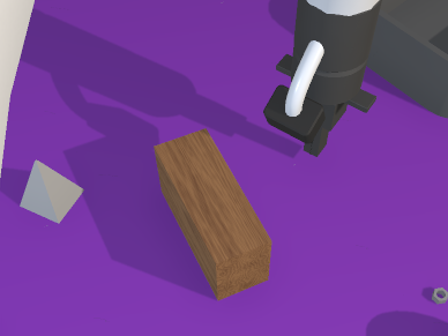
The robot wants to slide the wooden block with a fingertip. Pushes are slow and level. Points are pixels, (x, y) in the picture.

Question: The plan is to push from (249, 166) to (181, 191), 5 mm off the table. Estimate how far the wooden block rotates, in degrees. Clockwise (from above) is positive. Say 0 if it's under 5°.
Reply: -32
